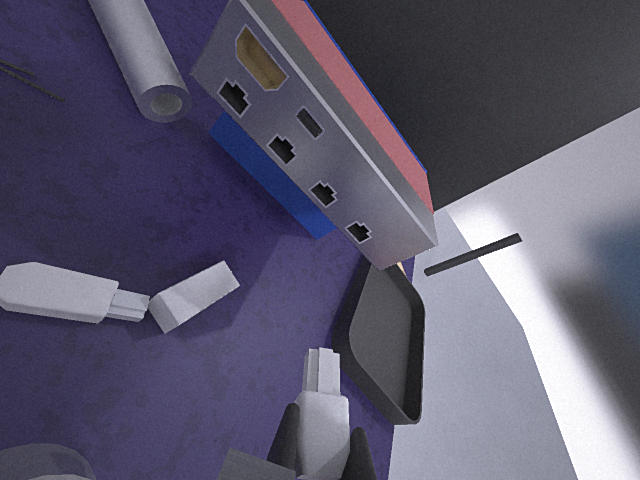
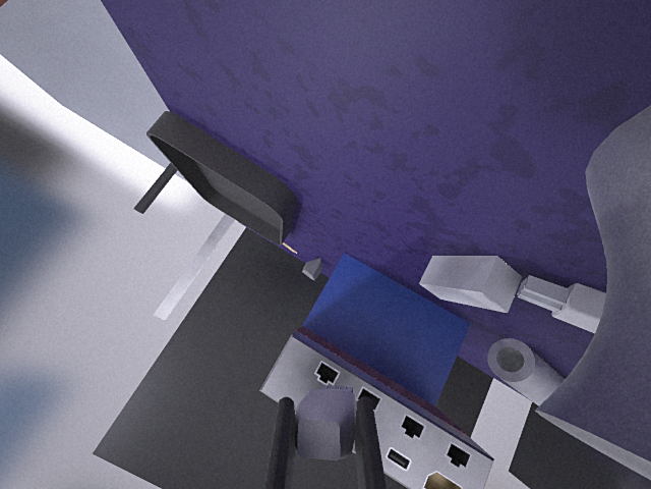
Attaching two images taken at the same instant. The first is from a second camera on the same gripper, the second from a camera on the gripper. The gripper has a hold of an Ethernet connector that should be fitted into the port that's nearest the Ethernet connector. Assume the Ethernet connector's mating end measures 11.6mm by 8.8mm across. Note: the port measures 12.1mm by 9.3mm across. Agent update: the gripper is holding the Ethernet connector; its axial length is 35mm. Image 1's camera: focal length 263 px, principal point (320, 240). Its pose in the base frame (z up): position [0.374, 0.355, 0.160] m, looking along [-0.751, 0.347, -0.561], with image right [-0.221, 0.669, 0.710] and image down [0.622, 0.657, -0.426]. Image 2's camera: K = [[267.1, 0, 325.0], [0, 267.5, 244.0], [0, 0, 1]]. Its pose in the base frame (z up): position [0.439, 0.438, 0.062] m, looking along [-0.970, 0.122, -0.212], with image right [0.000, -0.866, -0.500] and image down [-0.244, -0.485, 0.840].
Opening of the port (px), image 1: (358, 232)
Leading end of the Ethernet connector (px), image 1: (321, 354)
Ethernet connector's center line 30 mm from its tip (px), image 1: (318, 456)
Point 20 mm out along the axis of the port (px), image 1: (353, 256)
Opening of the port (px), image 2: (327, 372)
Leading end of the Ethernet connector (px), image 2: (337, 395)
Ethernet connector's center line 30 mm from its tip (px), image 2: (322, 431)
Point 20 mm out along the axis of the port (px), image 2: (327, 380)
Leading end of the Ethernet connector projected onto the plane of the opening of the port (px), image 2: (332, 361)
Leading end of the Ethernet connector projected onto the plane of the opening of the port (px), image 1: (348, 238)
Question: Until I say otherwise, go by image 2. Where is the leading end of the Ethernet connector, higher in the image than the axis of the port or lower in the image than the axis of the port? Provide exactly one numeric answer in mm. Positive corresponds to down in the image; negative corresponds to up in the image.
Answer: -6
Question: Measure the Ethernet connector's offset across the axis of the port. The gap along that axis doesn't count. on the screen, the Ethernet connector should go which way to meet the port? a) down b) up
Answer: a
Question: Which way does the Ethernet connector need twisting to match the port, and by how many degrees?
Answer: Clockwise, 30°
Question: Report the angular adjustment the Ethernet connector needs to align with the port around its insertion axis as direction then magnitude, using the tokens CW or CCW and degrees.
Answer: CW 30
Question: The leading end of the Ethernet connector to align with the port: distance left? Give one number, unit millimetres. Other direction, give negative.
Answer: 4
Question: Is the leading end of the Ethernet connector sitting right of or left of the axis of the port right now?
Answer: Right
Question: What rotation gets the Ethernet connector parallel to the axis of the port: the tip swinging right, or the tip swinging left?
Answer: Left
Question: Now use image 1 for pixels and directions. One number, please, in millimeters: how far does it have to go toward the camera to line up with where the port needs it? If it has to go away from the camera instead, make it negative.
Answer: +6 mm
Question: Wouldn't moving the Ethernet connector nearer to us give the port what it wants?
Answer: Yes
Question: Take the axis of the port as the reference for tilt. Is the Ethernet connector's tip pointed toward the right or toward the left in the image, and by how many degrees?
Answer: Toward the left, 11°
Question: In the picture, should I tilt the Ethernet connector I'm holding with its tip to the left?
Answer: No
